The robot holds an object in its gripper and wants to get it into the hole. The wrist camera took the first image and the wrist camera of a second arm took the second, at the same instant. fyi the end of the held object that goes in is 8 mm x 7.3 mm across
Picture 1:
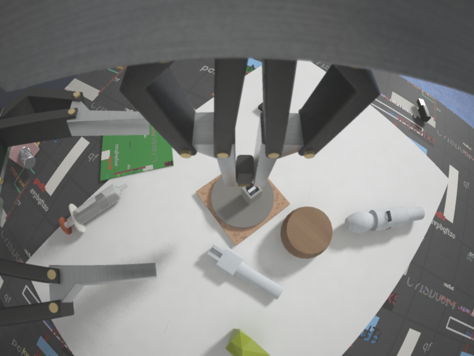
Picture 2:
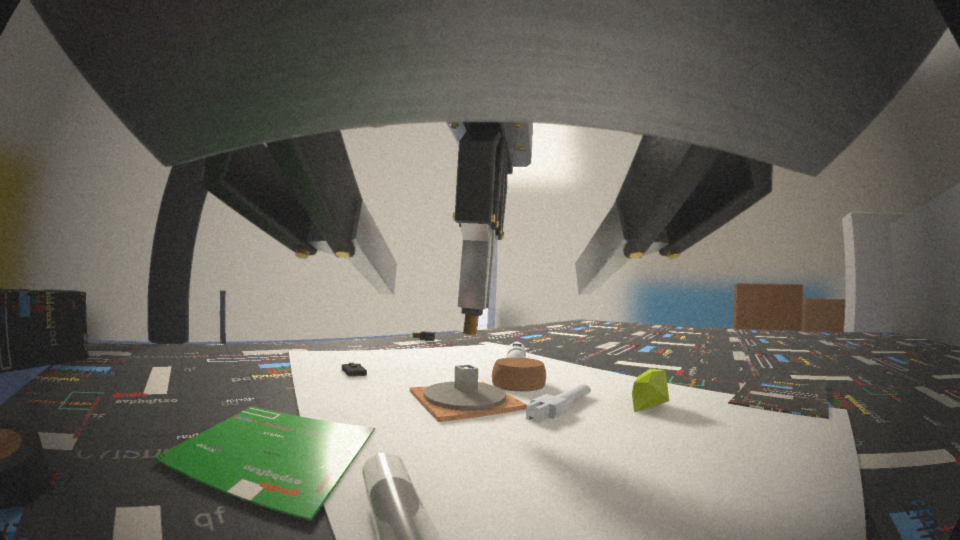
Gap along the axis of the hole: 22.1 mm
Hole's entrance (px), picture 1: [252, 189]
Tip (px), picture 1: [243, 181]
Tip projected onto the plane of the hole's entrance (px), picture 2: [468, 369]
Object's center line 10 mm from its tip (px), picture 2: [471, 317]
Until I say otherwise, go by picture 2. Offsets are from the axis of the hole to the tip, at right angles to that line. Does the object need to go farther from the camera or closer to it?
Farther from the camera, by 7.1 mm.
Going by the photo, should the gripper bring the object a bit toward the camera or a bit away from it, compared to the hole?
A bit away from the camera, 7.1 mm.
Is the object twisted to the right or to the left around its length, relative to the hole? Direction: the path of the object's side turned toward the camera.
Left
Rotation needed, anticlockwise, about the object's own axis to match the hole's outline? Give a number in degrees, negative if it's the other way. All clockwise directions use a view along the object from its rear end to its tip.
37
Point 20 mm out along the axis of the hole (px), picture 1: [253, 178]
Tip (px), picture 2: [469, 334]
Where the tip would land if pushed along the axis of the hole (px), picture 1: [243, 192]
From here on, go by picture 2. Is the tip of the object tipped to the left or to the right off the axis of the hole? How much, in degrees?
4° left
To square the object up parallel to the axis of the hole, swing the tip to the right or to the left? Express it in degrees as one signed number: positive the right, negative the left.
4
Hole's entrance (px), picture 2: [466, 366]
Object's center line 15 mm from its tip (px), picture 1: [244, 173]
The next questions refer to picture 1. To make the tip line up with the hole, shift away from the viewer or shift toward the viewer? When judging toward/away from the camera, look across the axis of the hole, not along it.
Away
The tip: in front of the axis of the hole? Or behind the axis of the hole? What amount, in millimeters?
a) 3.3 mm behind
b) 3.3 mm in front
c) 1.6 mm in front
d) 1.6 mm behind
b
